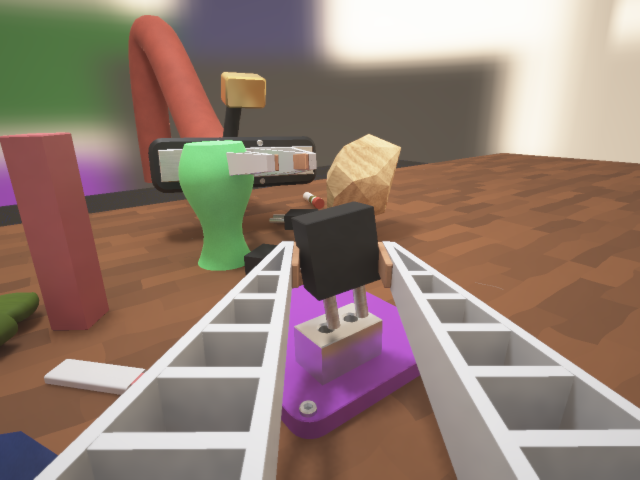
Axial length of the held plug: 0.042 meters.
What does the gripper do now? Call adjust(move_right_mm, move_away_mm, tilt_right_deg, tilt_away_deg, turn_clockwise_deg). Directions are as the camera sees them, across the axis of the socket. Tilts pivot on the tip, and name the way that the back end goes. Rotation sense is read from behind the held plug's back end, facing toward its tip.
adjust(-3.6, 4.3, 8, -1, -12)

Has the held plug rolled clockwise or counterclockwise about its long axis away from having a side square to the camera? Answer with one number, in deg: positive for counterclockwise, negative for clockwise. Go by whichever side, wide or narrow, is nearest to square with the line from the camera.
24

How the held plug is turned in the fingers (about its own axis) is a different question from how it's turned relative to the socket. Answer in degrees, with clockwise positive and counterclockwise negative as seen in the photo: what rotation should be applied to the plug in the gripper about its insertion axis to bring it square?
+23°

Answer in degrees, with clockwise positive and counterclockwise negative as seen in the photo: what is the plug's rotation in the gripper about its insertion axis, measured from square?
-23°

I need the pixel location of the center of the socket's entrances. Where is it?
[338, 322]

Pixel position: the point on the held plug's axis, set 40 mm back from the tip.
[332, 216]

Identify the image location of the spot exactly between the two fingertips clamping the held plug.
[337, 252]

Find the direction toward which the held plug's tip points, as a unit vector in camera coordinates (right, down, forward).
[0.16, 0.95, 0.28]

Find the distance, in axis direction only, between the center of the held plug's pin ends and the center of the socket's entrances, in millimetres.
4 mm

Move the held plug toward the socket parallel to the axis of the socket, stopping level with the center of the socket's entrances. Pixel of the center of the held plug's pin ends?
[348, 328]
